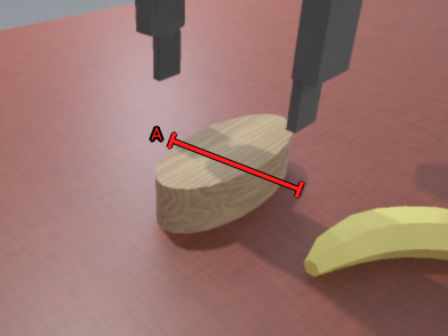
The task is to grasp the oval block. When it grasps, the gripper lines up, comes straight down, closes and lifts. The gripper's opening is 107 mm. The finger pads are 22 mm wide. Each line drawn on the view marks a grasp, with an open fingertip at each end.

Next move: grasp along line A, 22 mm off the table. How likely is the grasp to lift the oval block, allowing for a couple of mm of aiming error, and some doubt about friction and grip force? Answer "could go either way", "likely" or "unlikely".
likely
